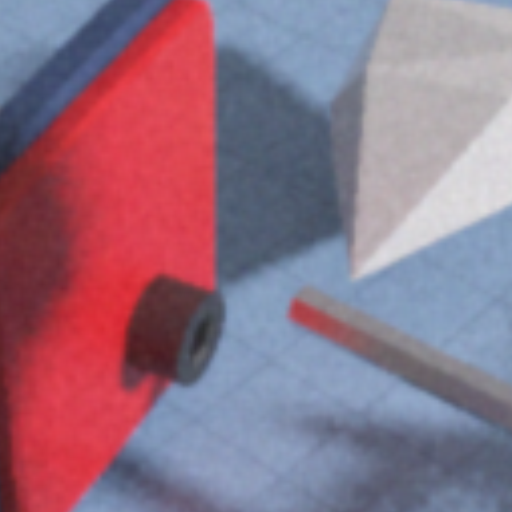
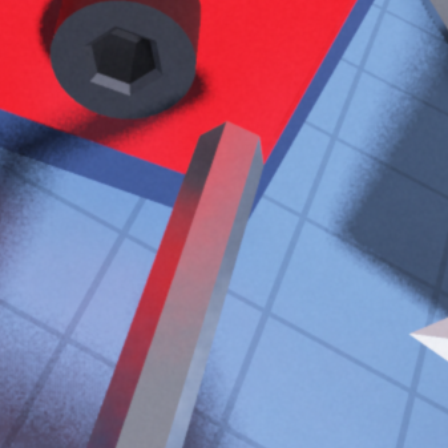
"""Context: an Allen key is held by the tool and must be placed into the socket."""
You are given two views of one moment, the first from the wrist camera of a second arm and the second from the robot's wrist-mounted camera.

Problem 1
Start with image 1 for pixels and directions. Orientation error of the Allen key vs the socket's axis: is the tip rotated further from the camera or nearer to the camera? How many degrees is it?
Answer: Further, 6°
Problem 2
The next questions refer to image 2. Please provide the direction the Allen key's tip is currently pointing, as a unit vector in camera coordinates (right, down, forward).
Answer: [0.25, -0.47, 0.85]
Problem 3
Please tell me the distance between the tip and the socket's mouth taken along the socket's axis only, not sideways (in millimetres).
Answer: 9.7 mm
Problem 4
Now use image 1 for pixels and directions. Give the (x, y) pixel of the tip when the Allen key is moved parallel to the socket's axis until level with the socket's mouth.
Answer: (239, 283)
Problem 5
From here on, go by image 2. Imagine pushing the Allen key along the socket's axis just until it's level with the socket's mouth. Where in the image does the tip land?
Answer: (236, 85)
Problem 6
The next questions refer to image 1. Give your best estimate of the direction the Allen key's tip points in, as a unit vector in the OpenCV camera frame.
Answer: [-0.79, -0.41, 0.46]
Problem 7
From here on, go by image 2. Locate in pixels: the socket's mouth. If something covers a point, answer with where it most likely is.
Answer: (122, 61)
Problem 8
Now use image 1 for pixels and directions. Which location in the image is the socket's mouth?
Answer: (202, 339)
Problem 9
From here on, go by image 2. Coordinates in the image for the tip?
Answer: (232, 147)
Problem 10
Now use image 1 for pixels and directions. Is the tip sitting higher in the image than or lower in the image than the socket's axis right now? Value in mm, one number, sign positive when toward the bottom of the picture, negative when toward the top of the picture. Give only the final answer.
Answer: -9.5
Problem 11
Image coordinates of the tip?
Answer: (298, 304)
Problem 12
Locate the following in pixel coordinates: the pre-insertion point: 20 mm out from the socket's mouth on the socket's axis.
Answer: (327, 385)
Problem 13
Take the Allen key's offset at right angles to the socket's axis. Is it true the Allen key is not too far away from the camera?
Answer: No
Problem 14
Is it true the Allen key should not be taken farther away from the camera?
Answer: Yes
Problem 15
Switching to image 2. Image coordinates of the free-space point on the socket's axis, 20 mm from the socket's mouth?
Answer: (98, 196)
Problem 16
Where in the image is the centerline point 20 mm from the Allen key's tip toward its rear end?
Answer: (186, 289)
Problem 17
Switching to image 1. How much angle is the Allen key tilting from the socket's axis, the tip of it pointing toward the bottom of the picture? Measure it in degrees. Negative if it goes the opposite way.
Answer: -6
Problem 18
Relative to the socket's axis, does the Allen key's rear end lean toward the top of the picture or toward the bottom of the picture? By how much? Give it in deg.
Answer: Down, 6°
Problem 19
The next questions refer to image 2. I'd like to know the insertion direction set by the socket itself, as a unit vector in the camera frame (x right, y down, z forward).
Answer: [0.10, -0.53, 0.84]
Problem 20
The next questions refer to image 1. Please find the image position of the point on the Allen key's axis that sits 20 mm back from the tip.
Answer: (413, 361)
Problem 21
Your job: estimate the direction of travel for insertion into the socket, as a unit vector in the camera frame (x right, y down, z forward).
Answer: [-0.88, -0.32, 0.36]
